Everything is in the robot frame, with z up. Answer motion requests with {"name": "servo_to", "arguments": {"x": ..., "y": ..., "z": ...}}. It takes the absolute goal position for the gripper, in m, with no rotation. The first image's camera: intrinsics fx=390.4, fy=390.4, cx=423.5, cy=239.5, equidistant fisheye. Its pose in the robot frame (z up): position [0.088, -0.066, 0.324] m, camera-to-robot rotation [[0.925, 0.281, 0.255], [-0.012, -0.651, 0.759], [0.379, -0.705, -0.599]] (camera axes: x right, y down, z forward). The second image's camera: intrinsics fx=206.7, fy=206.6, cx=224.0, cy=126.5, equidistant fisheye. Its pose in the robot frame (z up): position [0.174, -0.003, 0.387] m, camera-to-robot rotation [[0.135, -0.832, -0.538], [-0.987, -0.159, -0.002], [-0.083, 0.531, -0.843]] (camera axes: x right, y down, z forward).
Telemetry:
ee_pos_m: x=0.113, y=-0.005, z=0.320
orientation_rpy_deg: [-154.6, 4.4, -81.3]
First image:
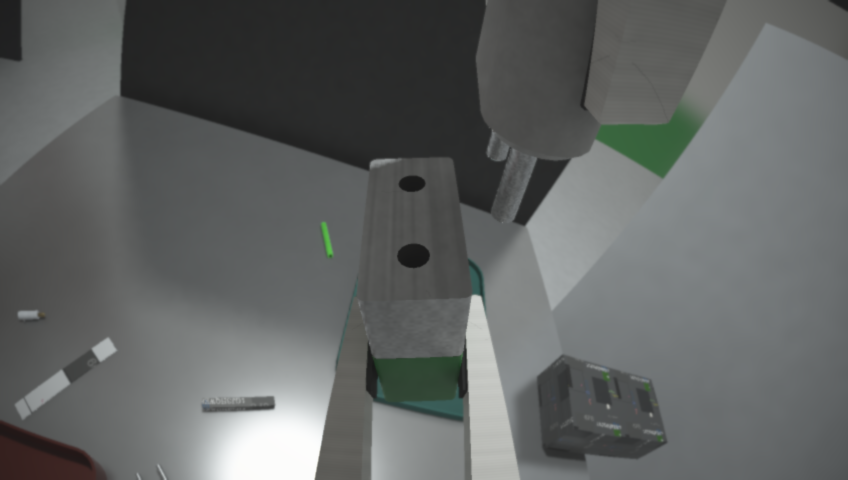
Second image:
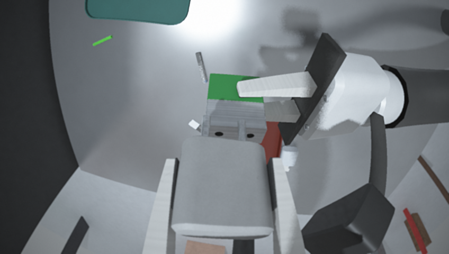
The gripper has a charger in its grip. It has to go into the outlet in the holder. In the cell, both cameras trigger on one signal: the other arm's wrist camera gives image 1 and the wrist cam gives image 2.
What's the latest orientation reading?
[-154.6, 4.4, -81.3]
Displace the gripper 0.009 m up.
{"name": "servo_to", "arguments": {"x": 0.113, "y": -0.005, "z": 0.329}}
